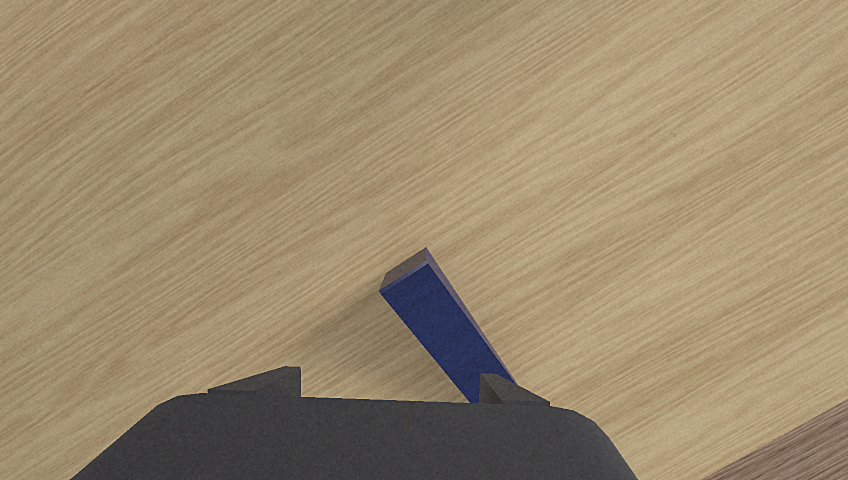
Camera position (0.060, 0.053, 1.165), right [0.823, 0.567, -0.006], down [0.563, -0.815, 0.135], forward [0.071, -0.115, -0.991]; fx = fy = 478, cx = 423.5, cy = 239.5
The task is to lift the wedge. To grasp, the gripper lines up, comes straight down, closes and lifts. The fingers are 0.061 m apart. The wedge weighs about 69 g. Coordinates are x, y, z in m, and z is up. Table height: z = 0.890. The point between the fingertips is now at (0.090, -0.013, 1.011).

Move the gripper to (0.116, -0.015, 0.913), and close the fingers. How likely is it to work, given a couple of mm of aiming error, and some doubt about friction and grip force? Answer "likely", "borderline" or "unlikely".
unlikely

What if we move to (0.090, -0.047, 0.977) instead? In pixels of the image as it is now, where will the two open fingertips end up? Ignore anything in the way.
(277, 411) and (423, 416)

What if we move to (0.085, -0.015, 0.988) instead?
(302, 353) and (459, 359)

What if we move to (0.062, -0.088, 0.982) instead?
(166, 457) and (313, 462)

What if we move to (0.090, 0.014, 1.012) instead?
(344, 320) and (528, 327)
